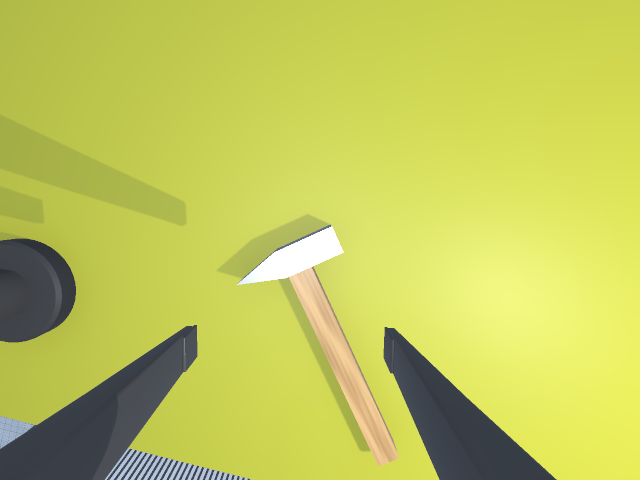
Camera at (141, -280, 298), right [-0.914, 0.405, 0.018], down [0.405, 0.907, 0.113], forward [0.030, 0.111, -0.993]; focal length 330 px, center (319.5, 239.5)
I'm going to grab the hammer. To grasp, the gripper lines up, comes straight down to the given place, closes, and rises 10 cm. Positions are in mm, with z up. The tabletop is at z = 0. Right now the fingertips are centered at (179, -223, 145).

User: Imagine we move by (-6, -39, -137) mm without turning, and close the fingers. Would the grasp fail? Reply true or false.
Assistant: true

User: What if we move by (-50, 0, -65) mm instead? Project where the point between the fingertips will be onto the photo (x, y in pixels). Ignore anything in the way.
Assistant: (365, 271)

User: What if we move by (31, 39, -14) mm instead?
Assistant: (270, 415)
